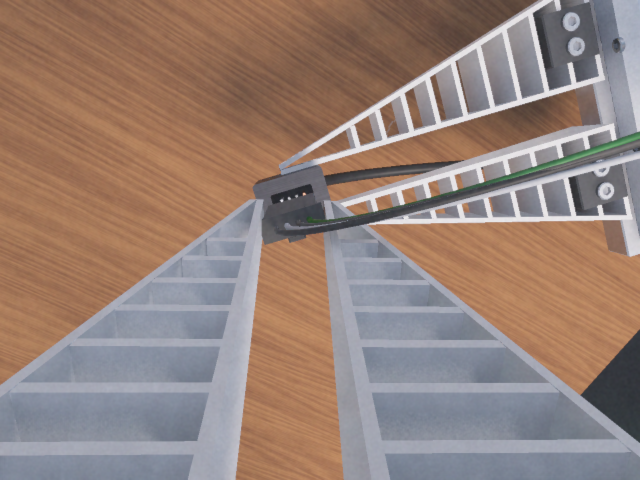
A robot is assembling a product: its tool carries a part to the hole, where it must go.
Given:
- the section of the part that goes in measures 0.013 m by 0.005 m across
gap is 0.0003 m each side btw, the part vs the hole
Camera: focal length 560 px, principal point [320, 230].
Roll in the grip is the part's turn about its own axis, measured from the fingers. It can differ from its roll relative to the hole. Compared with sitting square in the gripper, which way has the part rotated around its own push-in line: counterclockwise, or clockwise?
It has rotated counterclockwise, by 17.5 degrees.
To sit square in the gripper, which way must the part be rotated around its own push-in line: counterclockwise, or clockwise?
It must be rotated clockwise, by 17.5 degrees.
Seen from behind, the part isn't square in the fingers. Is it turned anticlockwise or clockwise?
anticlockwise
